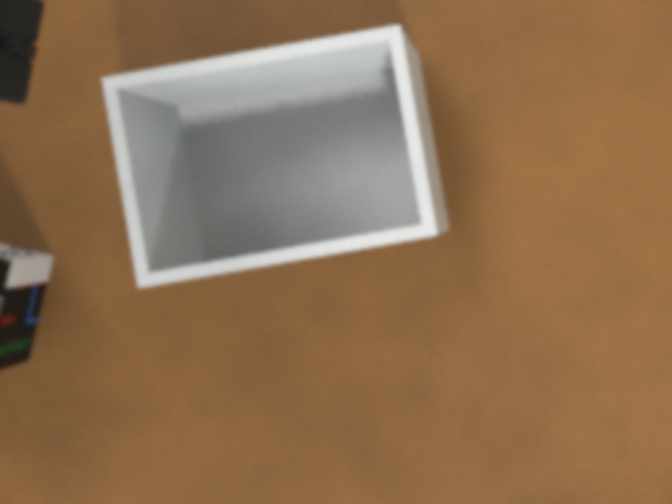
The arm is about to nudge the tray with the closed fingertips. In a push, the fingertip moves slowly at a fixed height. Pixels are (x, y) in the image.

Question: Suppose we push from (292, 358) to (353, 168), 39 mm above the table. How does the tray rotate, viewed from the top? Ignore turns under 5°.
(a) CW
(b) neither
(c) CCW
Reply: c

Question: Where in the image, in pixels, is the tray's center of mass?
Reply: (294, 161)
